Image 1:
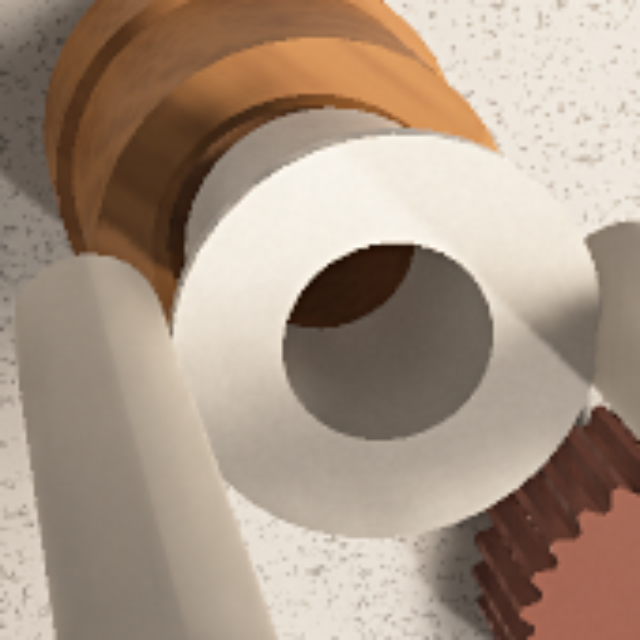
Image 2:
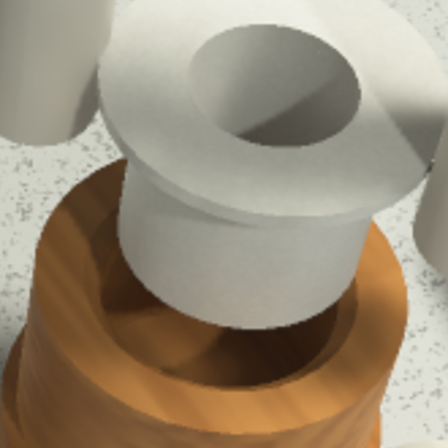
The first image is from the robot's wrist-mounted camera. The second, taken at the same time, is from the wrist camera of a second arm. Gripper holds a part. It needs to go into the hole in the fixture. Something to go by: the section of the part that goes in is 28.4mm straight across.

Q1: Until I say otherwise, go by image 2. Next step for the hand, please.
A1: Move the part 0.8 mm to the left and 2.4 mm nearer to the camera. Then push it straight in.
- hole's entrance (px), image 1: (305, 243)
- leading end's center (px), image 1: (324, 242)
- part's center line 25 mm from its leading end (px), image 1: (386, 340)
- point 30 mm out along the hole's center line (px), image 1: (378, 360)
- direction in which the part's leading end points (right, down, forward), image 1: [-0.05, -0.26, 0.96]
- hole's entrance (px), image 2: (220, 281)
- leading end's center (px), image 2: (238, 234)
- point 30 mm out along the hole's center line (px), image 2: (261, 110)
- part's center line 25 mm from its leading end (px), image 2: (273, 87)
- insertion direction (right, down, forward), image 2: [-0.02, 0.64, 0.77]
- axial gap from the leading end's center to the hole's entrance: 6.4 mm
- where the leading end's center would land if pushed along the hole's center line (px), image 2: (229, 268)
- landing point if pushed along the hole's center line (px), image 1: (310, 221)
